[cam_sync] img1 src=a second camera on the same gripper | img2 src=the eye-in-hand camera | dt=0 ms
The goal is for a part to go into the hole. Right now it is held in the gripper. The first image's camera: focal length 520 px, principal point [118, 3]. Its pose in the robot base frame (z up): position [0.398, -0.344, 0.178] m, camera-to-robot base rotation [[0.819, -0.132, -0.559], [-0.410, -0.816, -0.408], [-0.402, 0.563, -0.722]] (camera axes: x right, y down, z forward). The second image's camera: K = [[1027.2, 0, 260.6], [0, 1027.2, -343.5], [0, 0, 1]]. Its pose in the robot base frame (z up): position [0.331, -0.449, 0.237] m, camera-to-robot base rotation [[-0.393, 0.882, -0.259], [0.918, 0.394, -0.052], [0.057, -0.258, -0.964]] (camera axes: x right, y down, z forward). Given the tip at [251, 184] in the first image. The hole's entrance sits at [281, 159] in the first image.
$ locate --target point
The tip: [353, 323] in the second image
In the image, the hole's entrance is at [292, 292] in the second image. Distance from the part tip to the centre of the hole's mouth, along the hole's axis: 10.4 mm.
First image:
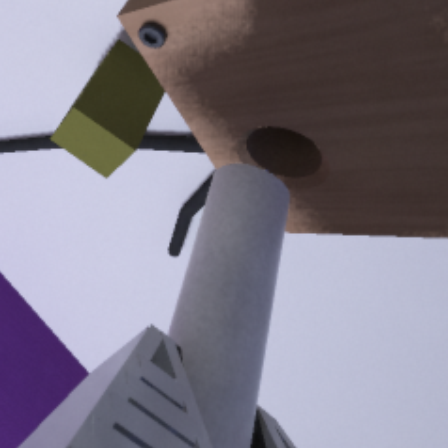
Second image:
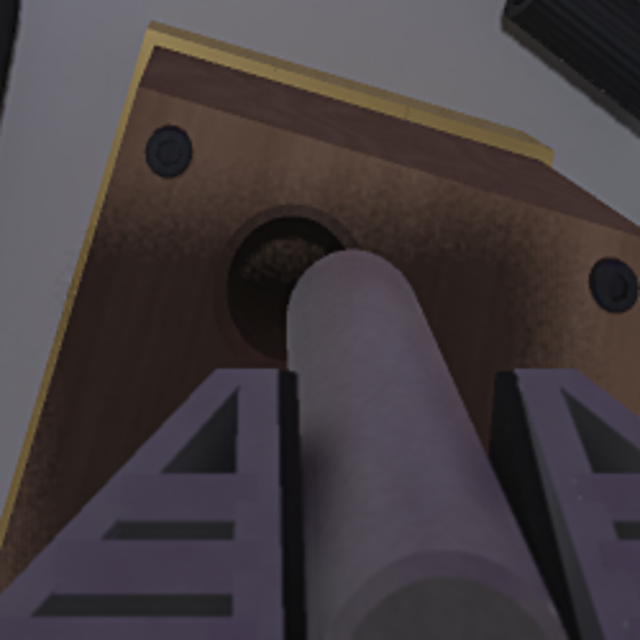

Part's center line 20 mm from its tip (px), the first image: [226, 295]
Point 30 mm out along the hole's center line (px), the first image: [247, 309]
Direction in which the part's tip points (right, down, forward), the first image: [0.37, -0.61, 0.70]
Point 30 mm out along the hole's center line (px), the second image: [323, 414]
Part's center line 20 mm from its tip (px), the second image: [373, 407]
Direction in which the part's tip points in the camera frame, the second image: [0.00, 0.27, 0.96]
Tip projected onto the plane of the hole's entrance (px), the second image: [339, 289]
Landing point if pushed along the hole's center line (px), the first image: [262, 141]
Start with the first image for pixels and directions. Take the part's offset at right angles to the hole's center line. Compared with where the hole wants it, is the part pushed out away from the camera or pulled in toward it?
Pulled in
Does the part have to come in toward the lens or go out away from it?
out
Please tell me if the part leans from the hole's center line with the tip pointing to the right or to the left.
Left
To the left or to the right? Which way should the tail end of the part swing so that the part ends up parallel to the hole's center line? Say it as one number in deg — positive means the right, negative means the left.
-2
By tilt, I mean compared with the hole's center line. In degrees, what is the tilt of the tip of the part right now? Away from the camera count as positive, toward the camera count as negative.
-3°
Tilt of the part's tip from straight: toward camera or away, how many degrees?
Toward, 3°
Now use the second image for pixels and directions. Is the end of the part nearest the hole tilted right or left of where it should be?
right
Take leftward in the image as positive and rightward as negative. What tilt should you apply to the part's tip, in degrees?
3°
